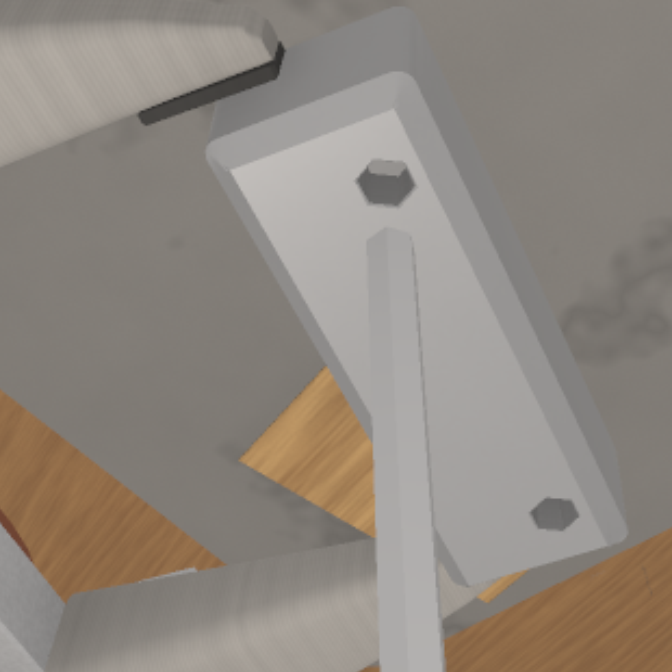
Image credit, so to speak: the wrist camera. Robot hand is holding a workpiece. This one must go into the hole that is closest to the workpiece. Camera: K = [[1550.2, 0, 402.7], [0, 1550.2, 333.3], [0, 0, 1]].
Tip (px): [390, 245]
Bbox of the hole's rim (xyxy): [358, 161, 413, 206]
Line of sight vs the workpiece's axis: 35°
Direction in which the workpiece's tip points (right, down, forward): [-0.04, -0.61, 0.79]
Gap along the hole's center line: 8 mm
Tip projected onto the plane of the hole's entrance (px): [392, 195]
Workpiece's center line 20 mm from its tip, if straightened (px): [386, 386]
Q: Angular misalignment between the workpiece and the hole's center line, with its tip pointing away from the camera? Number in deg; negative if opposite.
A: -1
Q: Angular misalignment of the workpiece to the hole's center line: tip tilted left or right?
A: Left
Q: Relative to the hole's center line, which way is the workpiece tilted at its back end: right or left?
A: Right
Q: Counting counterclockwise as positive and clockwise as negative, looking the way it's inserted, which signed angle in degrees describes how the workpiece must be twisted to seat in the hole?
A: 14°
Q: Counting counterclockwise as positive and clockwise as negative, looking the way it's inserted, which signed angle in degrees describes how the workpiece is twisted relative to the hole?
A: -14°
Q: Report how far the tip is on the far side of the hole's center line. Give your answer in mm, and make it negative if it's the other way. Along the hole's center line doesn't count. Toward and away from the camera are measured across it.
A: 1
